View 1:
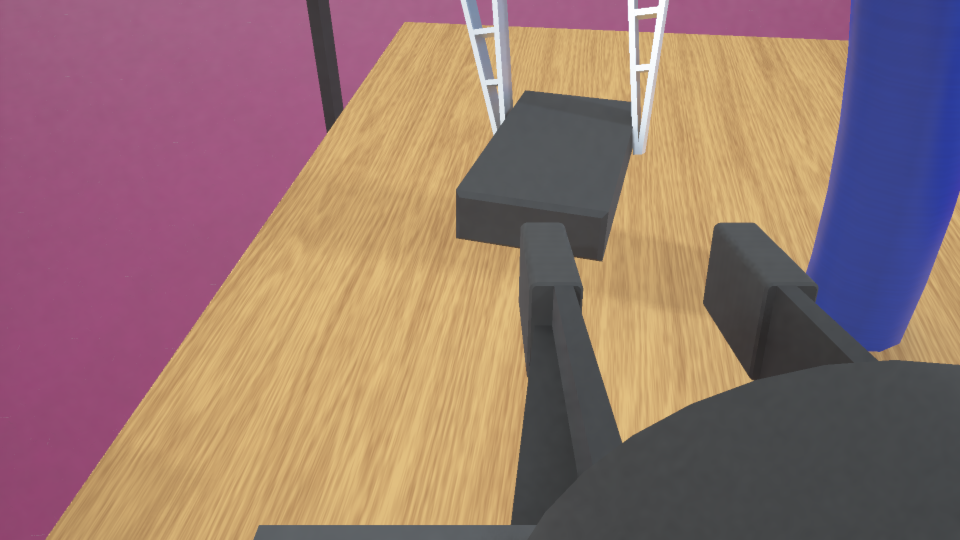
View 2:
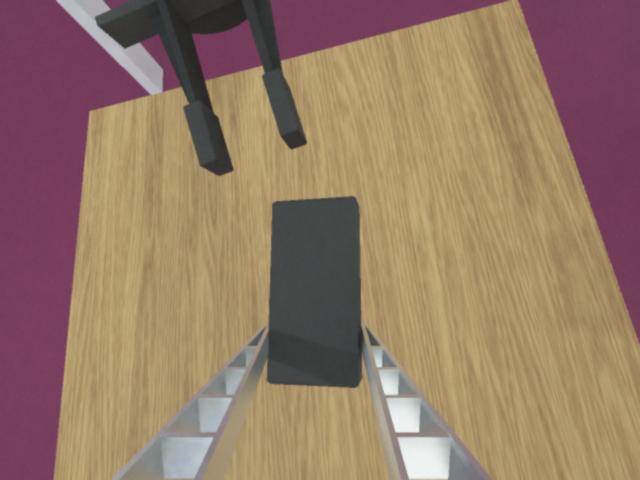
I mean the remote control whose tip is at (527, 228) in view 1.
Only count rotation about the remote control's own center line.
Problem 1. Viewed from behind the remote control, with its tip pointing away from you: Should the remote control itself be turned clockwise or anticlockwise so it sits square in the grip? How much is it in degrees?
clockwise, 11°
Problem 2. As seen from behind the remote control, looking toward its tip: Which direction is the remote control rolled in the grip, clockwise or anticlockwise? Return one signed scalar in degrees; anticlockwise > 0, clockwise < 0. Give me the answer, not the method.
11
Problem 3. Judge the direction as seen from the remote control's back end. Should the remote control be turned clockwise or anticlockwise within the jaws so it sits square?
clockwise
